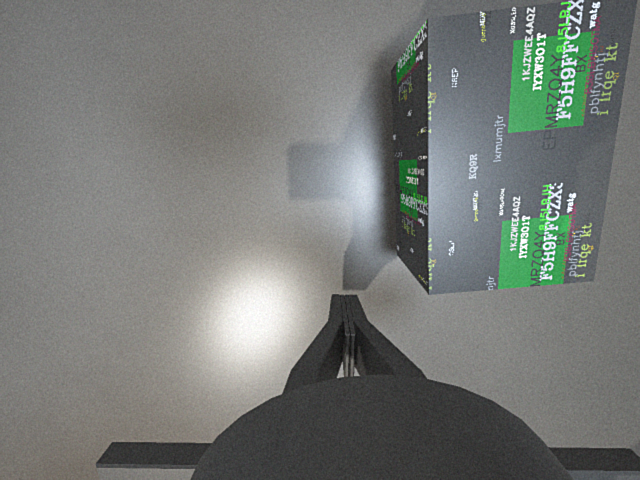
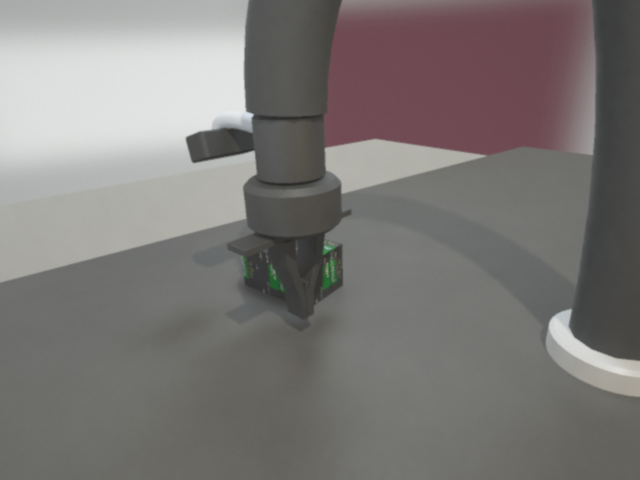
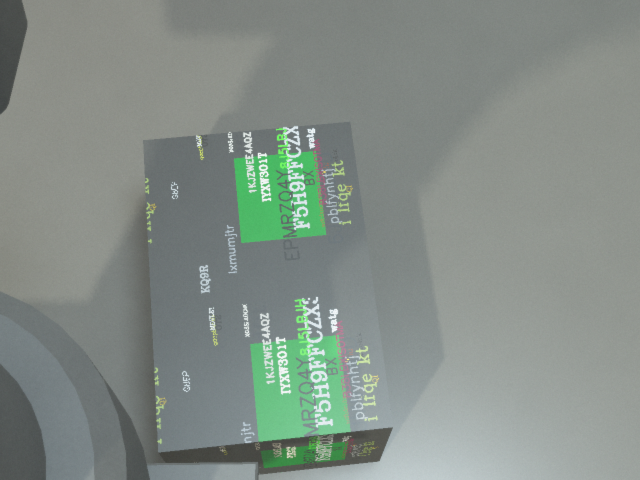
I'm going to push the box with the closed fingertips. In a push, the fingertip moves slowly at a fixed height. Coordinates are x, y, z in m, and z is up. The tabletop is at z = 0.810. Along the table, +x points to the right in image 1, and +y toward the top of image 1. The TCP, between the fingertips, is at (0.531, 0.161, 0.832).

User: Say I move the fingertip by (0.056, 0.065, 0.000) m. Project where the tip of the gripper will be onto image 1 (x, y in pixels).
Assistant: (471, 183)

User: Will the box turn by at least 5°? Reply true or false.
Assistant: true
